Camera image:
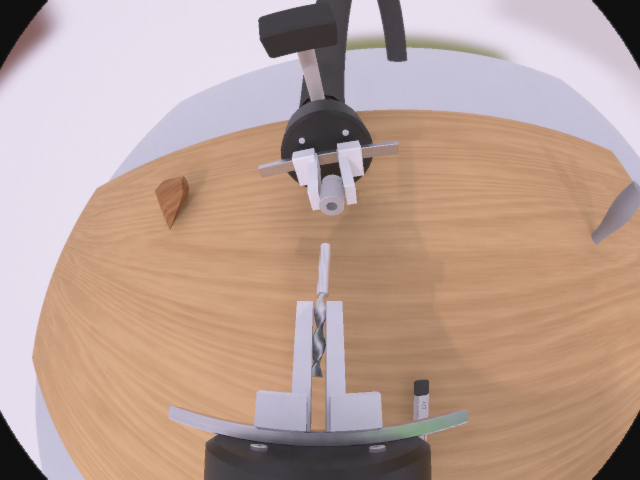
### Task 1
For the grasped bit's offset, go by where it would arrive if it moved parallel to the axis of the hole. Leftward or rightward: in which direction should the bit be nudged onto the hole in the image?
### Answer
Rightward
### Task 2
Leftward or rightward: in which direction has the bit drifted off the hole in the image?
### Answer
Leftward
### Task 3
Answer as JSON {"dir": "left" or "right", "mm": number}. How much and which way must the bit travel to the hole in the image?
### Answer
{"dir": "right", "mm": 1.9}
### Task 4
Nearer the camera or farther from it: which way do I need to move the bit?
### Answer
Nearer the camera.
